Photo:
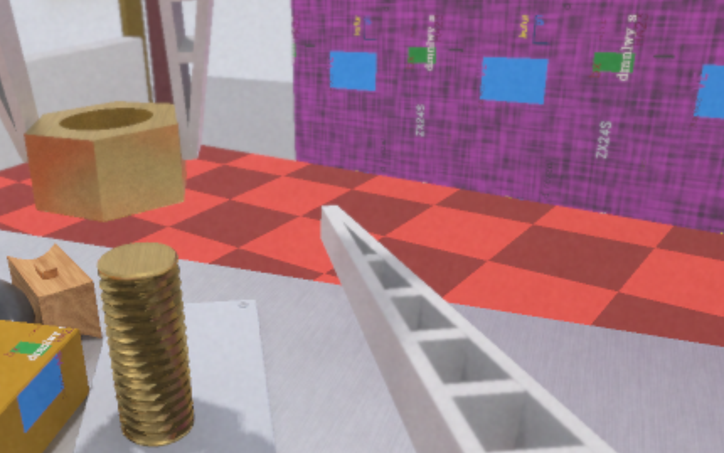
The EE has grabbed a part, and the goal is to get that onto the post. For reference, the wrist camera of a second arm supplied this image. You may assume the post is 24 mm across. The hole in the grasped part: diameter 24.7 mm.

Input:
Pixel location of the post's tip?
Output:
(137, 257)
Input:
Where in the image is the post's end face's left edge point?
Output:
(98, 262)
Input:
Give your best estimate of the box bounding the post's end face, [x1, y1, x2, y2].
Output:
[98, 242, 175, 274]
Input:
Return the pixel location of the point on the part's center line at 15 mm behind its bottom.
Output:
(108, 138)
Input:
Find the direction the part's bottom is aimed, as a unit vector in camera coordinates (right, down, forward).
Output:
[0.08, 0.92, 0.38]
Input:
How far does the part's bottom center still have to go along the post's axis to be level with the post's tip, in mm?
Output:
19.6 mm
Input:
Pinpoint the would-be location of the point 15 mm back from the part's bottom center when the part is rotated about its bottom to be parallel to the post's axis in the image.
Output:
(107, 138)
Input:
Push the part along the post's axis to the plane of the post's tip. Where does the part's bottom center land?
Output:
(123, 257)
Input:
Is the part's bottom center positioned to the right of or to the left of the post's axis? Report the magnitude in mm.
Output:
3.7 mm left
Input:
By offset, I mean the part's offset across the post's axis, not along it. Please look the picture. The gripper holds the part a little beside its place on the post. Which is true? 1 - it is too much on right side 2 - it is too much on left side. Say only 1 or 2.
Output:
2
